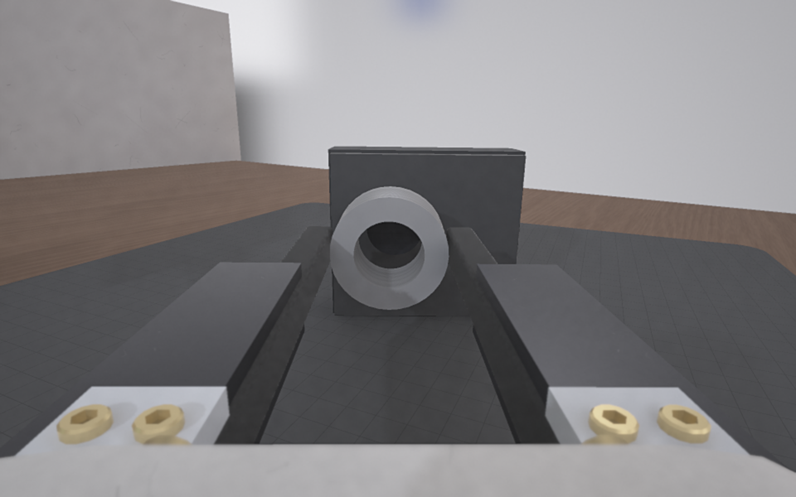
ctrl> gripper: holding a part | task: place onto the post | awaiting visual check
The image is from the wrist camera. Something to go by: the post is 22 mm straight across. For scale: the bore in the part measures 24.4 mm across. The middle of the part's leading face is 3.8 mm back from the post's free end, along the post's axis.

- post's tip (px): (394, 228)
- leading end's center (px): (390, 239)
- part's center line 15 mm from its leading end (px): (389, 251)
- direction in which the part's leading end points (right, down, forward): [0.01, -0.32, 0.95]
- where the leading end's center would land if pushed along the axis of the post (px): (390, 236)
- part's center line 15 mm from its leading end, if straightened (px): (390, 250)
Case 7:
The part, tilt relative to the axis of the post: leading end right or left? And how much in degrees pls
right, 1 degree
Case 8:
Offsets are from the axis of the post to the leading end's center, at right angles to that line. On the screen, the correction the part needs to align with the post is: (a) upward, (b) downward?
(a) upward
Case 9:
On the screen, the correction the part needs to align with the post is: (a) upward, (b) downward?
(a) upward
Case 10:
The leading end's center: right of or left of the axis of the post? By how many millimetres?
left, 1.7 mm
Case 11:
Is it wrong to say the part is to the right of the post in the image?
Yes
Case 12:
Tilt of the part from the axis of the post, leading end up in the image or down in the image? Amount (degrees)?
up, 2 degrees
